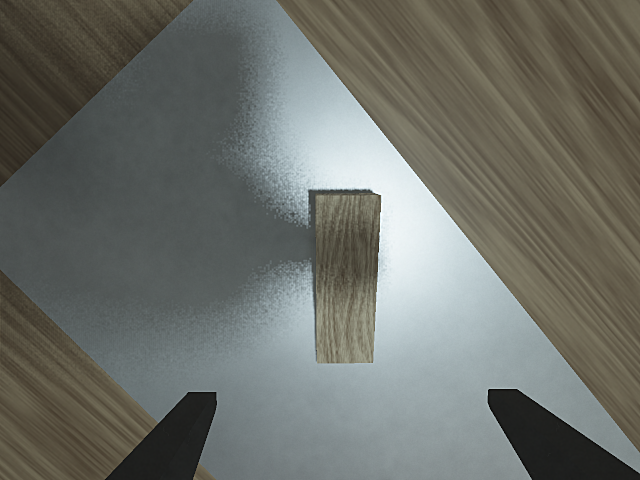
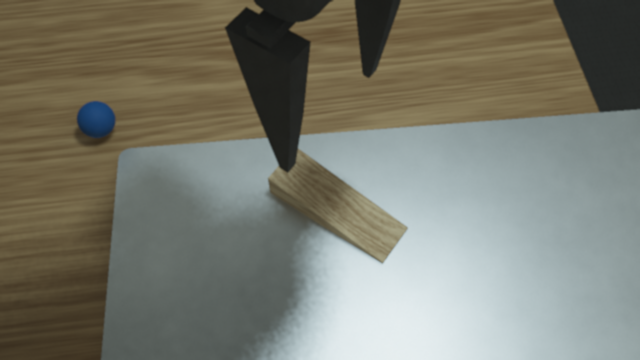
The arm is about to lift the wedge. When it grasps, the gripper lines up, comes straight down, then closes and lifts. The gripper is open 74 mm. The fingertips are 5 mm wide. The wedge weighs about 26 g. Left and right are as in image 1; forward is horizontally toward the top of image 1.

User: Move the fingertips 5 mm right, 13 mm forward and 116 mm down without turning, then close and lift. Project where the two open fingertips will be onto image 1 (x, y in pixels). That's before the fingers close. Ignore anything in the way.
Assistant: [275, 259] and [408, 259]

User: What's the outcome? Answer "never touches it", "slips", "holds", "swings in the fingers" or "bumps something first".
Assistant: holds

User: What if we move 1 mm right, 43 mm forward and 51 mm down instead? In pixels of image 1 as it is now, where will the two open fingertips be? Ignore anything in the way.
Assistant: [247, 218] and [441, 217]

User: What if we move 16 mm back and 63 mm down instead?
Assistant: [253, 351] and [422, 349]

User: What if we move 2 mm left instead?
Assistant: [208, 398] and [479, 395]
